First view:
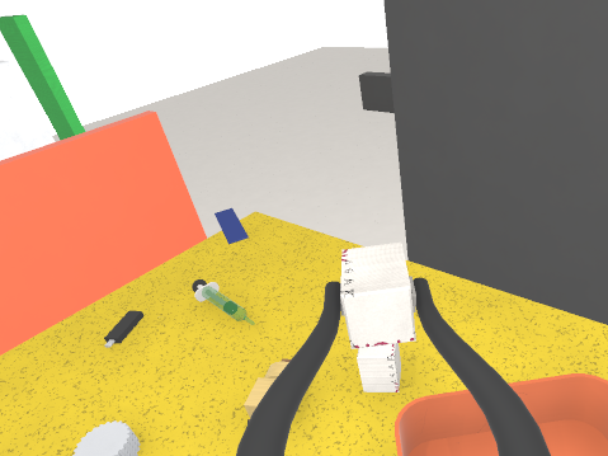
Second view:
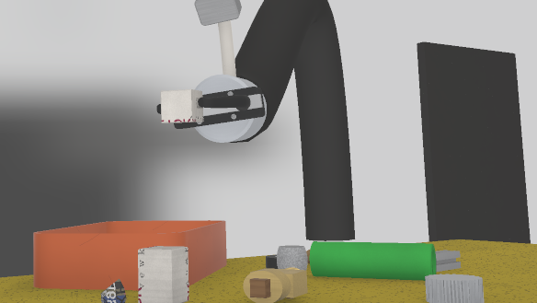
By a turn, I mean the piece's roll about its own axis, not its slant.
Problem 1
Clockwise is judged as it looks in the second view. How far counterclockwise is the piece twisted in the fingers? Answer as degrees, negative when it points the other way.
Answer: -6
